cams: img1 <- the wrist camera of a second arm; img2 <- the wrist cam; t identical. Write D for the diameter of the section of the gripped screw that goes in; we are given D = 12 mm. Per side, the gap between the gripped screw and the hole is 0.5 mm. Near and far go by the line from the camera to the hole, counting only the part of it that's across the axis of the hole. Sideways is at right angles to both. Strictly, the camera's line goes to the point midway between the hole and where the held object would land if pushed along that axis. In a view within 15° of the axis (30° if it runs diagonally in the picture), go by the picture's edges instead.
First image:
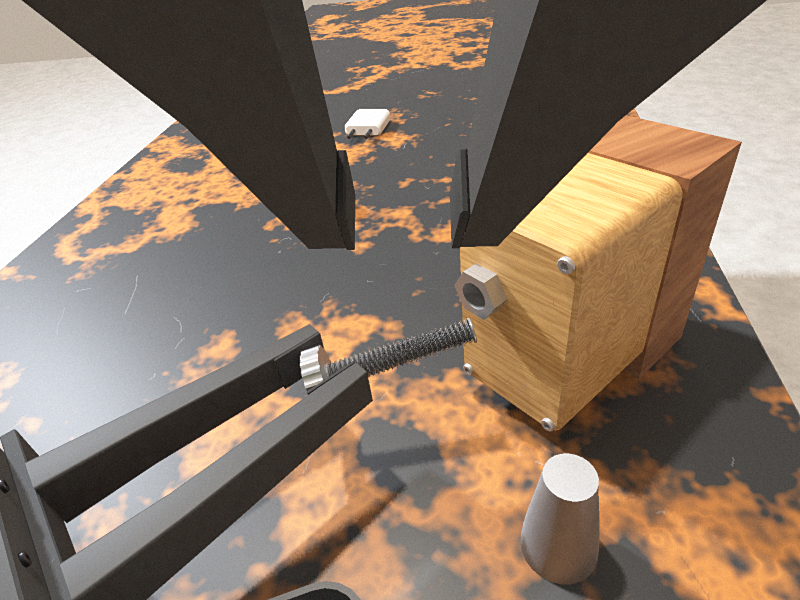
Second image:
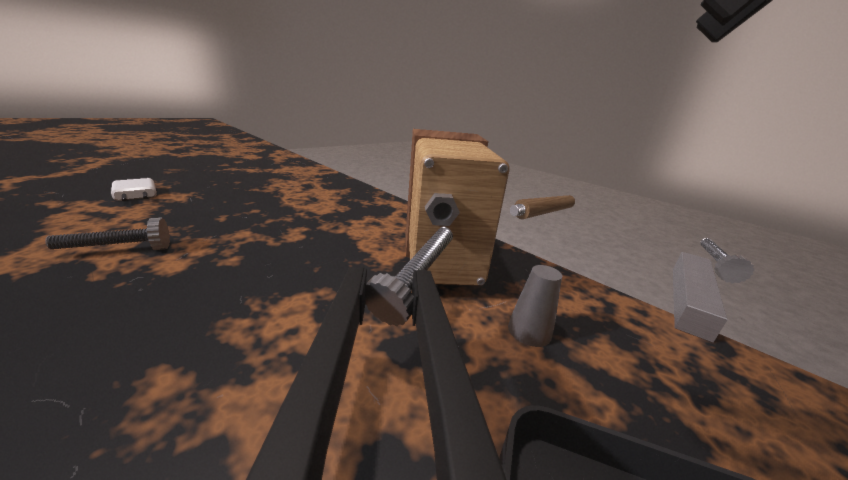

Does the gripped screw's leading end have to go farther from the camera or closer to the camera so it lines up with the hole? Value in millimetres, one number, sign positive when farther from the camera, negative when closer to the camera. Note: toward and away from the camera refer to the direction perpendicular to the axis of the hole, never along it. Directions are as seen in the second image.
-14.9

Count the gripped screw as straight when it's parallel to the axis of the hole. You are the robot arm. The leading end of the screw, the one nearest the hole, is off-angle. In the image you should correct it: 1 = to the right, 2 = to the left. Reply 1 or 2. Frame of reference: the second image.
2

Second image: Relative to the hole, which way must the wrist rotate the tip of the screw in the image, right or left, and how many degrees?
Left, 33 degrees
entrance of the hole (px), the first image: (473, 296)
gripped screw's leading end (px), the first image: (473, 329)
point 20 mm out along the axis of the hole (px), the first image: (440, 319)
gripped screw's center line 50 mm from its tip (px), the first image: (365, 364)
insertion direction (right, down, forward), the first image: [0.75, -0.47, 0.46]
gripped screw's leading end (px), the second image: (445, 234)
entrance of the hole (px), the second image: (442, 211)
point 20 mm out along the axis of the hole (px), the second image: (446, 223)
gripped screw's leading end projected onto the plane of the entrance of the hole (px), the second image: (444, 231)
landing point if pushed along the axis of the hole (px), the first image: (479, 325)
